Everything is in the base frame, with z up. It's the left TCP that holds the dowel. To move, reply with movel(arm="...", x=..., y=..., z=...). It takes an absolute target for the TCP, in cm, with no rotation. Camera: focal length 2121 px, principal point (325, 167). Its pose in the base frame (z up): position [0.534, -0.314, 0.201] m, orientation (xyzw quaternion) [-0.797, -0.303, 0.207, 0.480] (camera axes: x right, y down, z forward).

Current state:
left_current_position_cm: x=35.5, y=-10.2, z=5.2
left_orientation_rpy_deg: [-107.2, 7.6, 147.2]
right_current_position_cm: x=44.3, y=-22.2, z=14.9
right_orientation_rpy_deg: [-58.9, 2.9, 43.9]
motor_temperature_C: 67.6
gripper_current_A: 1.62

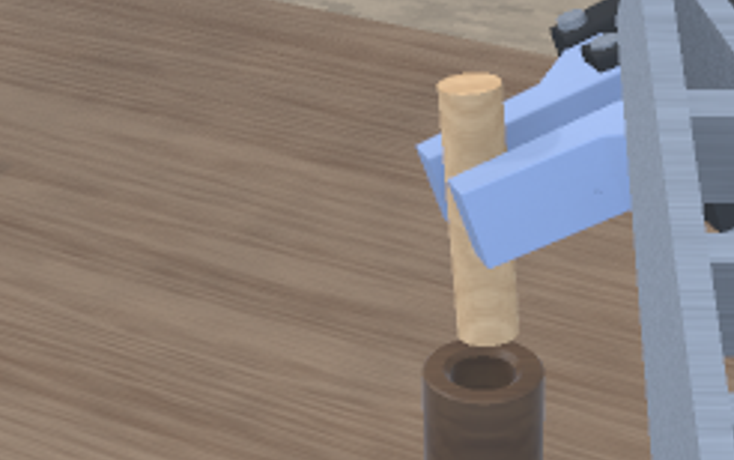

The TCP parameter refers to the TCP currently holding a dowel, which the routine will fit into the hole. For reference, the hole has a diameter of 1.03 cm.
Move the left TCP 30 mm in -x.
movel(arm="left", x=32.5, y=-10.2, z=5.2)
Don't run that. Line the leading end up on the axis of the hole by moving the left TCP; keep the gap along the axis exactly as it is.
movel(arm="left", x=35.4, y=-10.3, z=5.2)
